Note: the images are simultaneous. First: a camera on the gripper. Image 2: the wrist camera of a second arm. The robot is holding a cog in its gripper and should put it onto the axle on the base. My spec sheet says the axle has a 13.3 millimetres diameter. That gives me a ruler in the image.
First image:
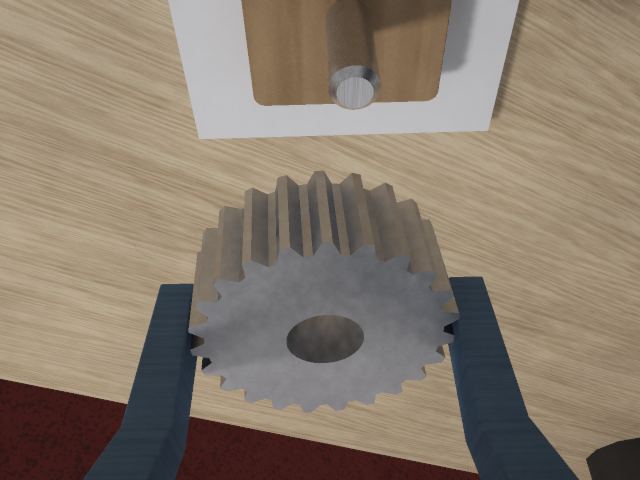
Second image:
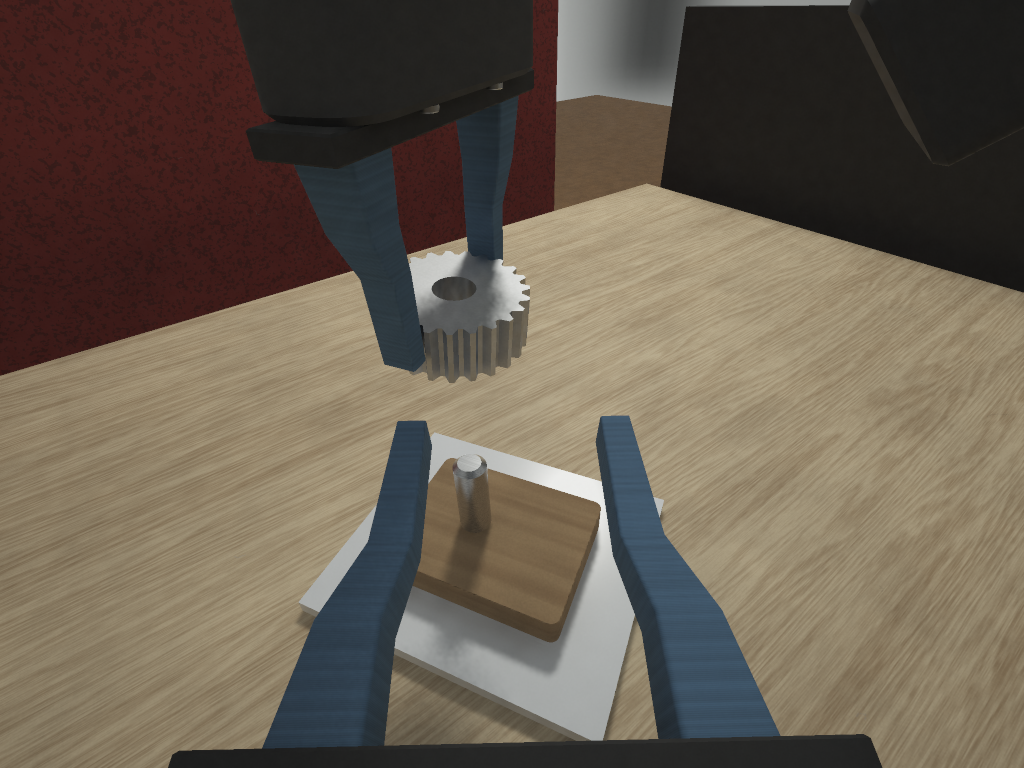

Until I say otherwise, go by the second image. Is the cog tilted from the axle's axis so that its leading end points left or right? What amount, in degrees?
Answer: Left, 3°

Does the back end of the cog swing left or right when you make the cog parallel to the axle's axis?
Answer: Left

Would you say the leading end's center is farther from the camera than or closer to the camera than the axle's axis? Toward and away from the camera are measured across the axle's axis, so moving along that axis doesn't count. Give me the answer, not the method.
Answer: Farther

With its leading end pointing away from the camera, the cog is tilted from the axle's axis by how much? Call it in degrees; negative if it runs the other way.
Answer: 6
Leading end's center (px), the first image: (318, 267)
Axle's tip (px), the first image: (355, 93)
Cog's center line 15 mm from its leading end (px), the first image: (323, 325)
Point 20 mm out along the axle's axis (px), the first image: (359, 145)
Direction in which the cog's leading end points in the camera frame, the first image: [-0.07, -0.68, 0.73]
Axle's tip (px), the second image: (469, 462)
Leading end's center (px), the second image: (455, 334)
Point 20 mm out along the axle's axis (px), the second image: (464, 423)
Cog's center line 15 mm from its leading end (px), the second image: (454, 297)
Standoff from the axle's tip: 50.4 mm
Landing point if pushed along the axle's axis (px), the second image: (467, 441)
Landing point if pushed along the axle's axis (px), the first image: (315, 113)
